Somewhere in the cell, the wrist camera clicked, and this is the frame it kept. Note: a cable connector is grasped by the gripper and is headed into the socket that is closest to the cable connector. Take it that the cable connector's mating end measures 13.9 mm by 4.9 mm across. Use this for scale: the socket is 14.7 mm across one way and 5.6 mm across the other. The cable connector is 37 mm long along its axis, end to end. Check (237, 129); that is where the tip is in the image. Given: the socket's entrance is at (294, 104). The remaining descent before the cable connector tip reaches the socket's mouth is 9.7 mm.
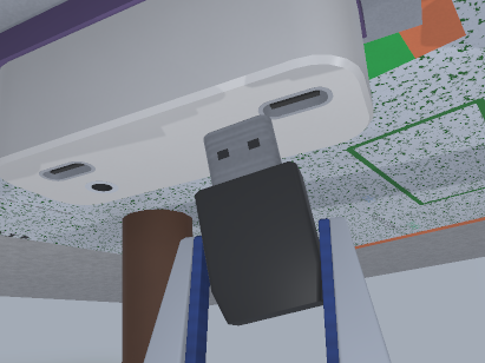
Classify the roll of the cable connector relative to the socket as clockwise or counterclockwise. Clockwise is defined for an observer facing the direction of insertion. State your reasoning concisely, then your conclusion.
Across its tip, its midline runs from (204, 141) to (270, 117)
Matched to the socket, that would run from (206, 142) to (269, 115)
So it's rolled about 6° clockwise
Answer: Clockwise
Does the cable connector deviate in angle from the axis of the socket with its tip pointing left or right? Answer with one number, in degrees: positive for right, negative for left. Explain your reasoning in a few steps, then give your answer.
Tip at (237, 129)
30 mm back along its center line: (268, 276)
If it were straight, that would be at (247, 280)
The difference has a component of 21.6 px right
At about 5.62 px/mm, that's 21.6 / 5.62 = 3.8 mm
Its back end leans asin(3.8 / 30) = 7° that way, so its tip points left
Answer: -7
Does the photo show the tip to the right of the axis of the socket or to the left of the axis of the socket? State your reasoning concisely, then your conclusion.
Tip at (237, 129), socket at (294, 104)
Gap along the axis ≈ 9.7 mm
Pushed straight in, it lands at (233, 86)
Its miss has a component of 59.0 px left
Scale that way ≈ 4.78 px/mm
Offset = 59.0 / 4.78 = 12.3 mm
Answer: Left
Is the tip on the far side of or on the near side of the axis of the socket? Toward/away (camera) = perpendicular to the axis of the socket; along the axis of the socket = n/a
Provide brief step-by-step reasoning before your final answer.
Tip at (237, 129), socket at (294, 104)
Gap along the axis ≈ 9.7 mm
Pushed straight in, it lands at (233, 86)
Its miss has a component of 24.2 px to the near side
Scale that way ≈ 2.83 px/mm
Offset = 24.2 / 2.83 = 8.6 mm
Answer: Near side
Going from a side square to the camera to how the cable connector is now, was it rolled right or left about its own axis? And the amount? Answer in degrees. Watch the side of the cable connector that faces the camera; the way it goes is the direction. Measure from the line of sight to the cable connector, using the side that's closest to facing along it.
Left, 13°
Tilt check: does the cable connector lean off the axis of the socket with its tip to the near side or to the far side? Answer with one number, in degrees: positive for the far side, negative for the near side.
2
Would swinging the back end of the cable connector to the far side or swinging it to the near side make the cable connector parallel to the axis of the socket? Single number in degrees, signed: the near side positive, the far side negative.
-2
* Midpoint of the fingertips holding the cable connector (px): (261, 231)
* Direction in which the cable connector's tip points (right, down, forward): [-0.20, -0.94, 0.26]
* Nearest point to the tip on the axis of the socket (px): (299, 144)
